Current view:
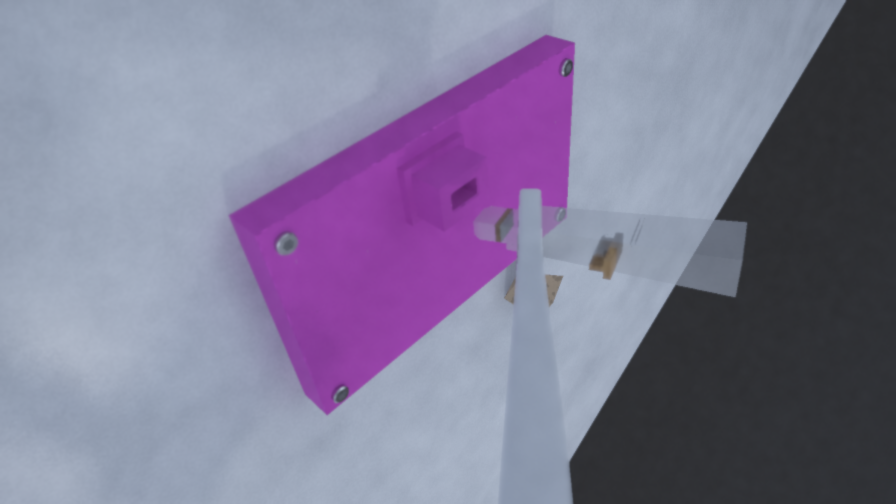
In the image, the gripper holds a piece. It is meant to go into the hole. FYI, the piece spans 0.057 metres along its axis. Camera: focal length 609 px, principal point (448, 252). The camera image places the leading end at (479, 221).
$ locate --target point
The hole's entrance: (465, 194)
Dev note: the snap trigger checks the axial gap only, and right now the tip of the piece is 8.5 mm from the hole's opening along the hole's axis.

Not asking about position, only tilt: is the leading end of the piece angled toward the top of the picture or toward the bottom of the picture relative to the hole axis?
Down
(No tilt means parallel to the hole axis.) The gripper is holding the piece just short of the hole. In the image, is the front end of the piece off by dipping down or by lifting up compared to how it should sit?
down
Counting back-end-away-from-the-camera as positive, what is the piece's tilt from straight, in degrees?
11 degrees
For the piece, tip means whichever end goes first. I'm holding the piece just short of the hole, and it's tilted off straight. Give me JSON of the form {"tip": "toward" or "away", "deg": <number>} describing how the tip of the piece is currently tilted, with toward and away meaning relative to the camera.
{"tip": "toward", "deg": 11}
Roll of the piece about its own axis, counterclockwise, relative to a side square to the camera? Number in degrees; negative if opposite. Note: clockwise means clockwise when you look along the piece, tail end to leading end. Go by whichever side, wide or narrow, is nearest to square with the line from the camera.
32
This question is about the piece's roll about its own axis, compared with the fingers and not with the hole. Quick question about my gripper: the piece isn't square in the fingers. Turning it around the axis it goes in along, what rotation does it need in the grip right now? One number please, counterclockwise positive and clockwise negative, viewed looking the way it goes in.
11°
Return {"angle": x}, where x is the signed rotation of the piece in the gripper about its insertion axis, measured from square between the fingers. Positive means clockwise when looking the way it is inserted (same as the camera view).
{"angle": 11}
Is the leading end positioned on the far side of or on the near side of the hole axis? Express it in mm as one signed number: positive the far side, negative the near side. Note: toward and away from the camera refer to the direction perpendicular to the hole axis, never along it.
-2
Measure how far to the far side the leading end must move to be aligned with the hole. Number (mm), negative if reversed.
2
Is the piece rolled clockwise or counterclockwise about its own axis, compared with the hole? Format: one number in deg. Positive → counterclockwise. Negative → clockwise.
-8
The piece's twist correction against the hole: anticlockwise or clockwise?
The twist correction is anticlockwise.
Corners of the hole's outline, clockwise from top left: (451, 194), (477, 177), (478, 194), (453, 211)
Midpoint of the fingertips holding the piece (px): (528, 220)
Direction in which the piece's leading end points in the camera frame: [-0.90, -0.15, 0.41]
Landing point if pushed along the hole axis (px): (454, 208)
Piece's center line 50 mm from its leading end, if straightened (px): (670, 323)
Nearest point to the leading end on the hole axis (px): (491, 207)
